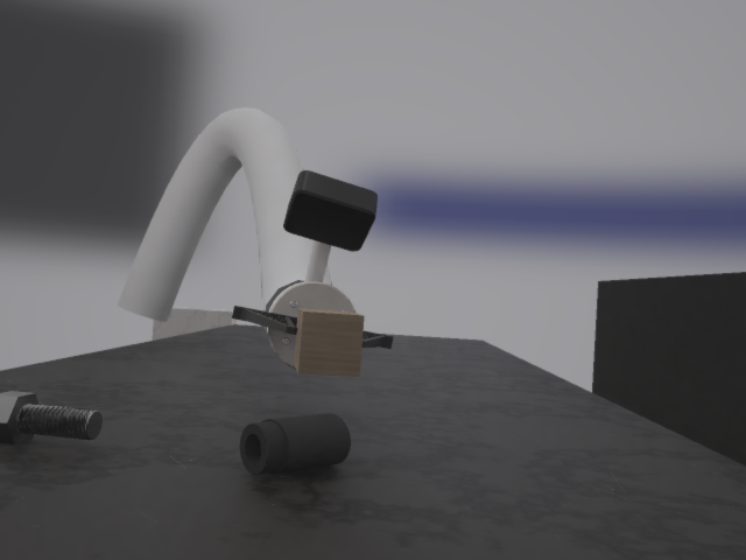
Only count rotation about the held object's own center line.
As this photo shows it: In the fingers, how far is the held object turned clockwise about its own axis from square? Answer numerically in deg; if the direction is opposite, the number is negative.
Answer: -7.2
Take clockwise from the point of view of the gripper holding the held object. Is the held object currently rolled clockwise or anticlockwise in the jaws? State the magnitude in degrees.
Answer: 7.2° clockwise
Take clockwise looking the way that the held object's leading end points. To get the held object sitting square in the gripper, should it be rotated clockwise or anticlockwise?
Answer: Anticlockwise
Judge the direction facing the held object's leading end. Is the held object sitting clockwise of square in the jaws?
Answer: No
